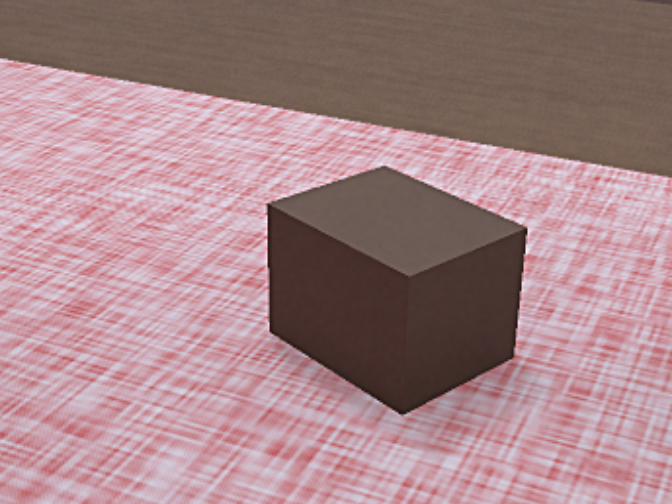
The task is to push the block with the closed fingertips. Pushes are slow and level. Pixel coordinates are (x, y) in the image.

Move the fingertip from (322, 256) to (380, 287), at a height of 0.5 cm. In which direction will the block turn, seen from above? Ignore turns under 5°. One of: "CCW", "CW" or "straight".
CW
